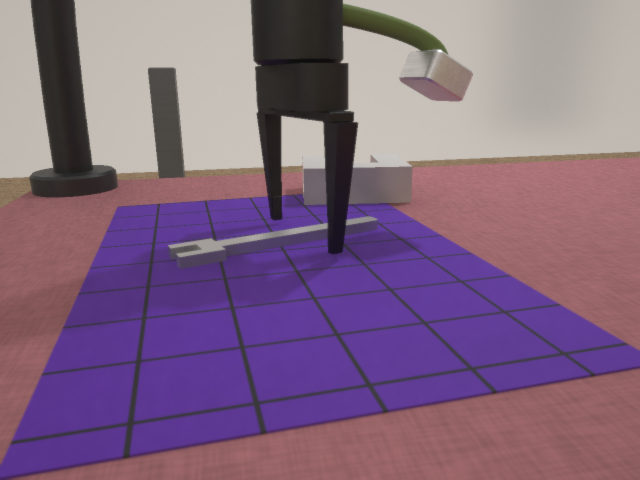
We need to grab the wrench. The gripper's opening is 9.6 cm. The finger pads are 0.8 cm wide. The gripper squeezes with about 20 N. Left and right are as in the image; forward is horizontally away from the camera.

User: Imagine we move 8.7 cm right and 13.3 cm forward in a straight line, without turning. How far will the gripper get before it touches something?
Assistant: About 7.3 cm
